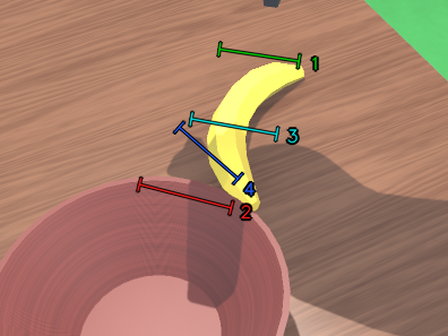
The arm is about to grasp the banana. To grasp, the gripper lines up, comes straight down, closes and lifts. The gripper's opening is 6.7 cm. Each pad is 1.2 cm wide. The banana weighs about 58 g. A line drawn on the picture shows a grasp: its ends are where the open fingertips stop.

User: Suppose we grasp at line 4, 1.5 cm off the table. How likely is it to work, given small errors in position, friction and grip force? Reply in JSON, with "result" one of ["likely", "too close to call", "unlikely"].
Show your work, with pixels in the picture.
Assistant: Open fingertips: [179, 127] and [237, 178]
Way in: a finger hits the banana at [244, 171].
Answer: {"result": "unlikely"}
